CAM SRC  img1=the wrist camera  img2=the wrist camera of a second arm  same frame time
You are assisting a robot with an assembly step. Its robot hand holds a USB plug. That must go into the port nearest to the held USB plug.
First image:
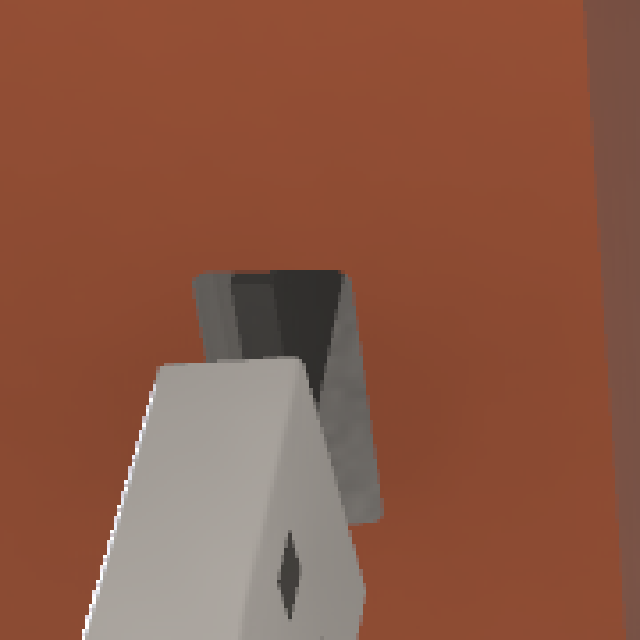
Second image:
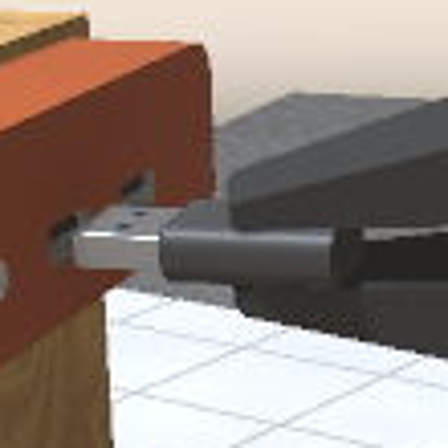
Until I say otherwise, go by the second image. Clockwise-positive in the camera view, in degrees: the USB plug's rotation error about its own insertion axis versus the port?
-4°
